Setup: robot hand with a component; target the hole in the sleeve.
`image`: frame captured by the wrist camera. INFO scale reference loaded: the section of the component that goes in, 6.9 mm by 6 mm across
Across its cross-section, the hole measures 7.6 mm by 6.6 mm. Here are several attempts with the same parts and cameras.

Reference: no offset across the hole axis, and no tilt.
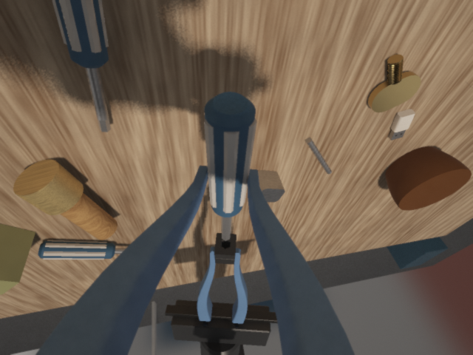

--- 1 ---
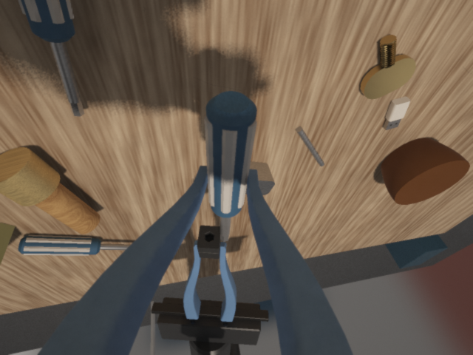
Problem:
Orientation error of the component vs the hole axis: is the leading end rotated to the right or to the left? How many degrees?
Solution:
0.8° left
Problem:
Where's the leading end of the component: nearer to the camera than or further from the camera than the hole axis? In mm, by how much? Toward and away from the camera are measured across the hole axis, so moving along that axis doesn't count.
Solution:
2 mm nearer
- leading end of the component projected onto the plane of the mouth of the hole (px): [224, 238]
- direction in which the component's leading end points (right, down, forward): [-0.06, 0.59, 0.81]

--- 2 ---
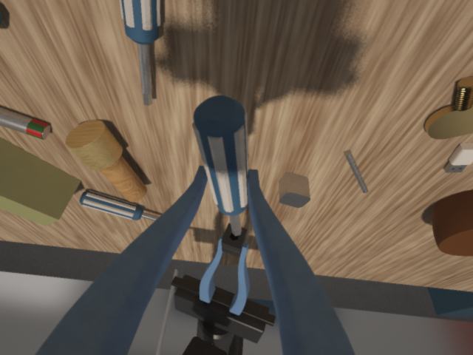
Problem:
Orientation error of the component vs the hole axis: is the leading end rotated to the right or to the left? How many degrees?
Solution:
4.9° right
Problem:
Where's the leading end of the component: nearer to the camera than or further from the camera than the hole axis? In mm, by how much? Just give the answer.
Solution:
2 mm nearer
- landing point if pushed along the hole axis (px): [236, 238]
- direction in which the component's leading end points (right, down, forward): [0.06, 0.54, 0.84]

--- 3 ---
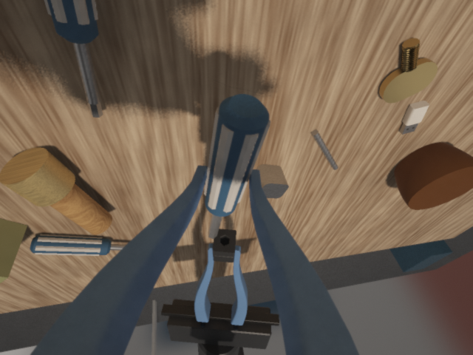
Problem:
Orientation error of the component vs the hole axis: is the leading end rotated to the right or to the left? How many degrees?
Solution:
7.4° left
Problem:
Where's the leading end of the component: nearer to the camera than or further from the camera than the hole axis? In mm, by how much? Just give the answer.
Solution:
4 mm further
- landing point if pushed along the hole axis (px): [212, 235]
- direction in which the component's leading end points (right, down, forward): [-0.18, 0.56, 0.81]

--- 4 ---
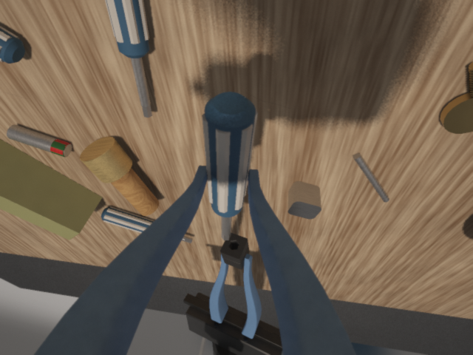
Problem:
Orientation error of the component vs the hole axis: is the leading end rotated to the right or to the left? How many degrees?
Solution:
7.3° left
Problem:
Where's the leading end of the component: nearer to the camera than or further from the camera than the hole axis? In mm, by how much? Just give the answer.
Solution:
4 mm further
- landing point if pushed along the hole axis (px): [227, 242]
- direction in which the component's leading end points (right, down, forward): [-0.05, 0.58, 0.81]

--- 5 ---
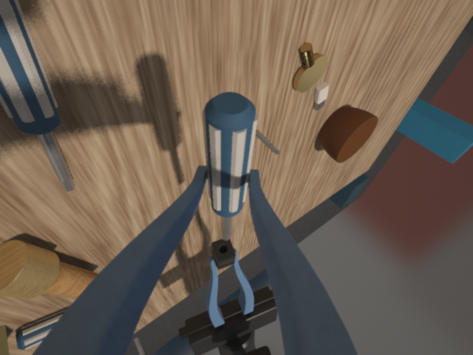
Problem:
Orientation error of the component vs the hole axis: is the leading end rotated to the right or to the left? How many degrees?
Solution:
0.2° right
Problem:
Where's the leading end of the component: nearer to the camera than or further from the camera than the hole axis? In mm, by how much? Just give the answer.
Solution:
1 mm nearer
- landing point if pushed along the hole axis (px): [225, 250]
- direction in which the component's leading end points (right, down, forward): [-0.05, 0.58, 0.81]

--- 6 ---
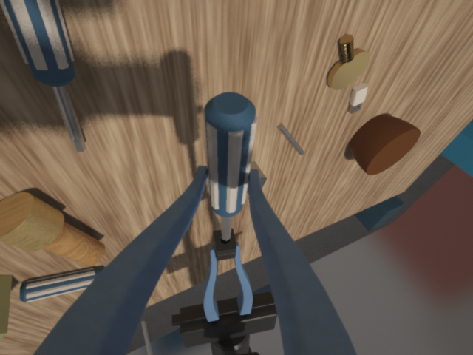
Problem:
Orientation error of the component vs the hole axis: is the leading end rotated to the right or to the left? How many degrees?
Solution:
0.0°
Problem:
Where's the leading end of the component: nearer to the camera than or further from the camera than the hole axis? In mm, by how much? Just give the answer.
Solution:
4 mm nearer
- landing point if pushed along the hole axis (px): [225, 244]
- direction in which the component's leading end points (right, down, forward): [-0.05, 0.58, 0.81]

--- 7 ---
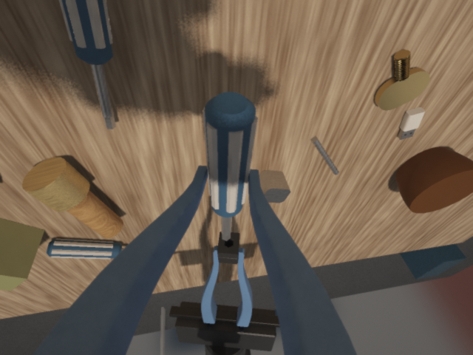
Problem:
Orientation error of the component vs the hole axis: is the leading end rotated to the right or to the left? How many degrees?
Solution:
1.6° left
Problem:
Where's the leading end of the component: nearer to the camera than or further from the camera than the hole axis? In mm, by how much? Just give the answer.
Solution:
0 mm
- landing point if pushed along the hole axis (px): [226, 242]
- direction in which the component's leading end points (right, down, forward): [-0.05, 0.58, 0.81]
